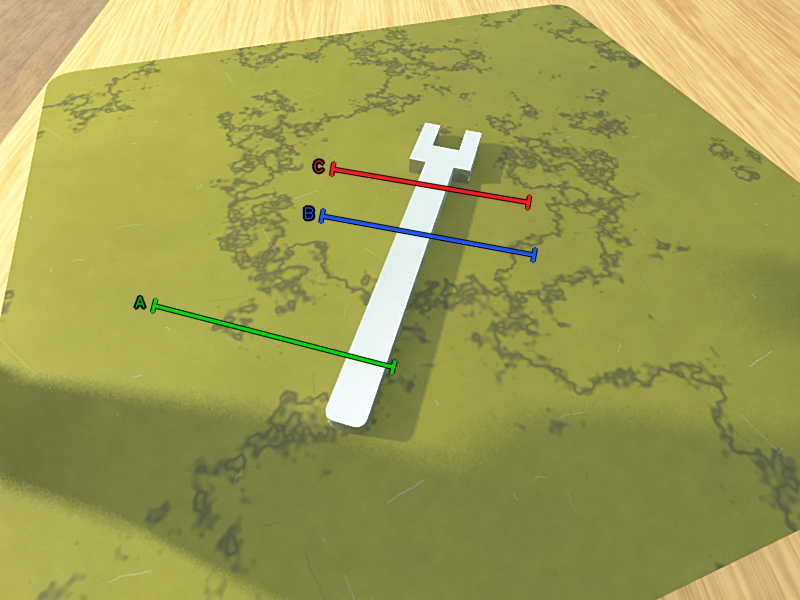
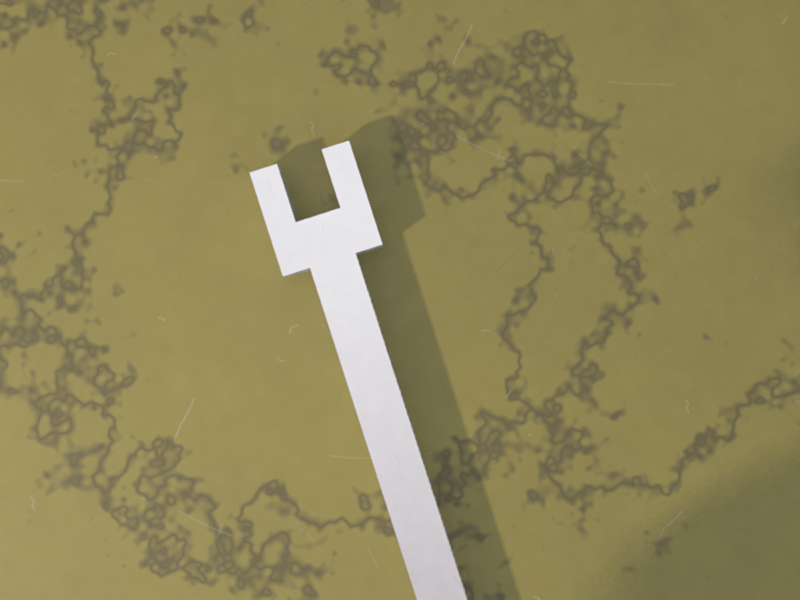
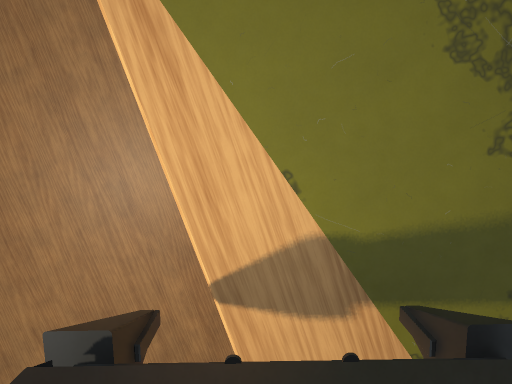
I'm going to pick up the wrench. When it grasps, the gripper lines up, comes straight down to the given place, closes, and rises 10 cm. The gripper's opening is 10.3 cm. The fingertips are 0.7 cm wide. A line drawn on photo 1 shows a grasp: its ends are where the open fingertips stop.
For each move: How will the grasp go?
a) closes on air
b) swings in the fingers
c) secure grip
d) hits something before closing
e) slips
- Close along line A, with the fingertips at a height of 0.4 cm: b
